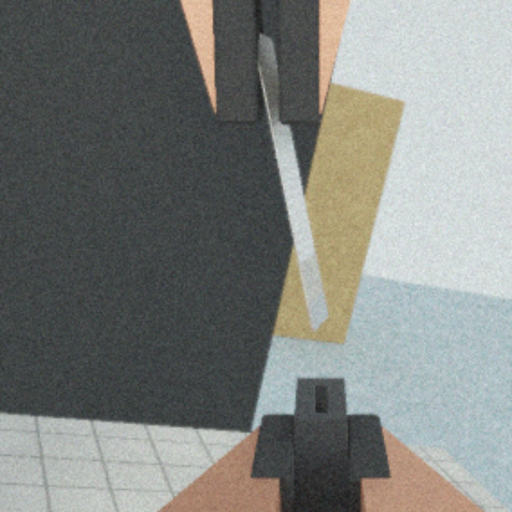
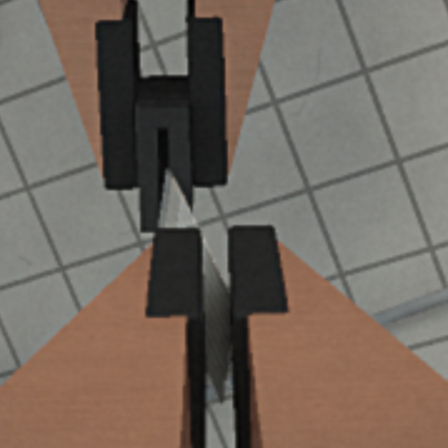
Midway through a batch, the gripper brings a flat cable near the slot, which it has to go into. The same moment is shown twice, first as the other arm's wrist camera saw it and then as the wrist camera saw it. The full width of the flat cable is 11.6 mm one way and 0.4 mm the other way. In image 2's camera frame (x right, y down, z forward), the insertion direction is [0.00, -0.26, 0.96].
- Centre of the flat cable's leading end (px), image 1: [320, 323]
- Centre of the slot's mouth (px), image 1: [320, 397]
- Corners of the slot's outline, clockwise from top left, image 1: [315, 383], [325, 383], [326, 411], [315, 411]
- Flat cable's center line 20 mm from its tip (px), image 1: [293, 191]
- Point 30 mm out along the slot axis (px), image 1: [320, 198]
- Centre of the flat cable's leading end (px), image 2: [162, 208]
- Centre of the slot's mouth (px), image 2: [164, 171]
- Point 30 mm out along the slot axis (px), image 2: [157, 238]
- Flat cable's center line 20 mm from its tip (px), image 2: [190, 269]
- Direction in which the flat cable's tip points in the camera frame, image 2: [-0.21, -0.34, 0.92]
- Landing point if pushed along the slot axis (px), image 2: [164, 185]
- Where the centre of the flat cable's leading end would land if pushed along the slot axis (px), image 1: [320, 392]
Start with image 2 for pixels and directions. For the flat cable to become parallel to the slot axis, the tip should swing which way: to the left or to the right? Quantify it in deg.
12° right
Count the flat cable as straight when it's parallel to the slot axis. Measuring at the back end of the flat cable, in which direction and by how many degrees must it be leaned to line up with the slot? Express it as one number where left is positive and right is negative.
+12°
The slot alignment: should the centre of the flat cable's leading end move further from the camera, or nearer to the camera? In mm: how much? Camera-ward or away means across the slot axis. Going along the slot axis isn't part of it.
2.1 mm nearer
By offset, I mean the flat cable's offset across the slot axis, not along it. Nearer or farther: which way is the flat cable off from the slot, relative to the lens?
Farther
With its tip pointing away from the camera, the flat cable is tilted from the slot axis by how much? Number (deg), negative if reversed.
-4
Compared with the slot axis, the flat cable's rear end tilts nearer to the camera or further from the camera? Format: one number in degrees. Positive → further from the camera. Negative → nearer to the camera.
4
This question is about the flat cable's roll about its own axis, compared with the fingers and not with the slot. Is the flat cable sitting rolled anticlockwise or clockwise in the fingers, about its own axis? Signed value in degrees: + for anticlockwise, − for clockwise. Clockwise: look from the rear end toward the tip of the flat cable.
-10
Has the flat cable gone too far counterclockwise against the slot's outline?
No
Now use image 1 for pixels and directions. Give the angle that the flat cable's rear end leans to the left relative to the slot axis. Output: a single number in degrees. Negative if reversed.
11
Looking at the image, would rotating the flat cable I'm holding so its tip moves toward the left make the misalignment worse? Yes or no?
No
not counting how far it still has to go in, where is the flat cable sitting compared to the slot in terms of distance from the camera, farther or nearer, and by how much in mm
farther, 2.1 mm
